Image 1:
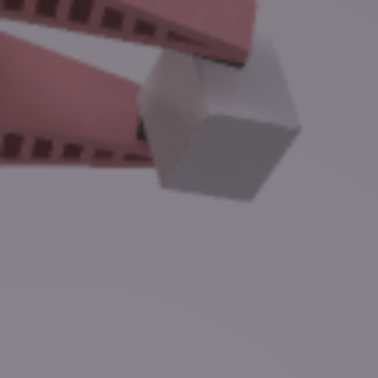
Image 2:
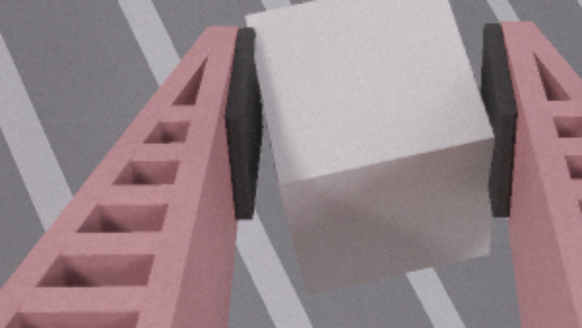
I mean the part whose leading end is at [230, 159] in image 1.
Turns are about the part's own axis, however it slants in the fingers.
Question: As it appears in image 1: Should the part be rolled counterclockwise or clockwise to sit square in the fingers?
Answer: counterclockwise

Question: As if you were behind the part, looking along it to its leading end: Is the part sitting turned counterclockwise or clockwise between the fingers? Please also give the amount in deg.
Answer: counterclockwise, 12°

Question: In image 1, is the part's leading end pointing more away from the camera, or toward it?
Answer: toward

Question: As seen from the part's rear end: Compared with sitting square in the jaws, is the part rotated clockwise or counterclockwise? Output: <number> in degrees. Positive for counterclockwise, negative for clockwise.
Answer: 12

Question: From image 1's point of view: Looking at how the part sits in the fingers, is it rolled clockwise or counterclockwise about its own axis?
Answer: clockwise
